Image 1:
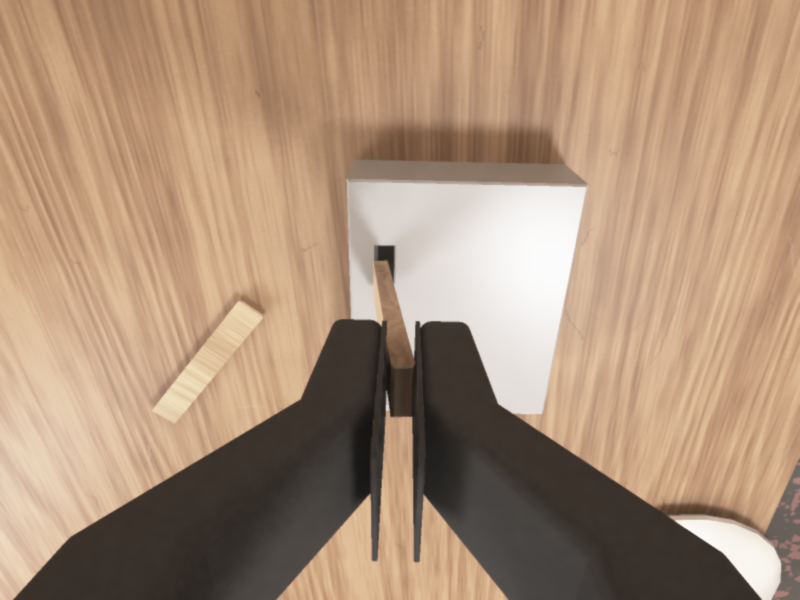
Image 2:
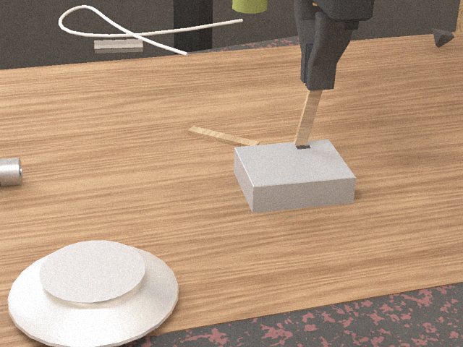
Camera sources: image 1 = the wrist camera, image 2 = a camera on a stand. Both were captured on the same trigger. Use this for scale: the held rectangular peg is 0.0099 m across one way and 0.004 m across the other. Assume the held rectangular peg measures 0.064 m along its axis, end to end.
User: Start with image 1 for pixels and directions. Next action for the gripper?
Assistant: Swing the held rectangular peg's tail end 5.2 degrees left and 9.4 degrees away from the camera, pivoting on its tip. Move the held rectangular peg 0.9 mm right and 3.2 mm towards the camera. Then push it straight in.
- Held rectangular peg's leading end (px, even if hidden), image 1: [380, 277]
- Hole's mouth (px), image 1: [384, 264]
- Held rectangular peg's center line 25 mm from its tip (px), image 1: [386, 308]
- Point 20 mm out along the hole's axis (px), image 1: [381, 298]
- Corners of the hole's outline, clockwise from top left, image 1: [375, 245], [394, 246], [394, 282], [375, 282]
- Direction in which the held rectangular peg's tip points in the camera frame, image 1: [-0.09, -0.33, 0.94]
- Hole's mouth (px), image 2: [303, 147]
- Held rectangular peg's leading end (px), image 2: [299, 144]
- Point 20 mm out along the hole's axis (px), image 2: [305, 124]
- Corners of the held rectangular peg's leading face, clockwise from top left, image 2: [294, 143], [304, 143], [305, 145], [295, 145]
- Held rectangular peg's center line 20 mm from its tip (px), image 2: [306, 122]
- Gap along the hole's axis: 1.9 mm
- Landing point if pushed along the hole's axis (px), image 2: [299, 146]
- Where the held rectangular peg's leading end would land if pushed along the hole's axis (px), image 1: [380, 274]
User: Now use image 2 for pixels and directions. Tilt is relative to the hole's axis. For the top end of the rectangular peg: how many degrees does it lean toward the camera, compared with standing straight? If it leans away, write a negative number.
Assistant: +2.9°
